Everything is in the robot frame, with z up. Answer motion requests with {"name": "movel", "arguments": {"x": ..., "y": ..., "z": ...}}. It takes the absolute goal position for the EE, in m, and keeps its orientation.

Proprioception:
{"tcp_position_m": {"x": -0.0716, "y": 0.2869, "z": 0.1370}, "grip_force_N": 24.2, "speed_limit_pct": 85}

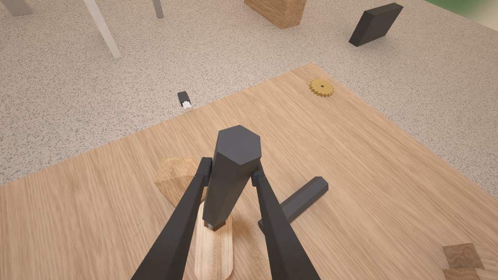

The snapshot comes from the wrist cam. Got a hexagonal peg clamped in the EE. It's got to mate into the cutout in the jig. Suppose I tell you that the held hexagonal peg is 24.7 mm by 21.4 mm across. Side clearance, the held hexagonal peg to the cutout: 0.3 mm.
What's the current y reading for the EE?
0.2869
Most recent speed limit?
85%
